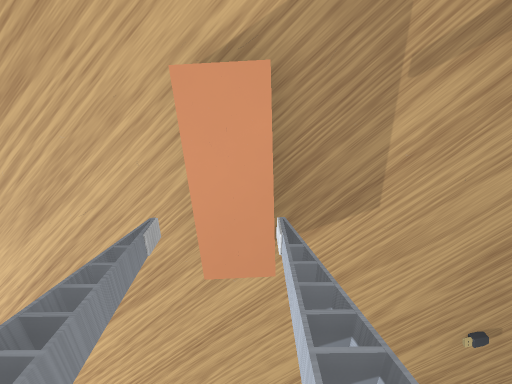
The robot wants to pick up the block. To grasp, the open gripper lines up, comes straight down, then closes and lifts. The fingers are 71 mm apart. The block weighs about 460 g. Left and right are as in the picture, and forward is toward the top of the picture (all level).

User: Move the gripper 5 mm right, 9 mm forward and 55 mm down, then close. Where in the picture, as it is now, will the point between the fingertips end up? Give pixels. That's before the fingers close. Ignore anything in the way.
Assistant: (232, 181)

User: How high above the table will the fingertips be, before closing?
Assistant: 32 mm

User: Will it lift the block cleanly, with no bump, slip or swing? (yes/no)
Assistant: yes
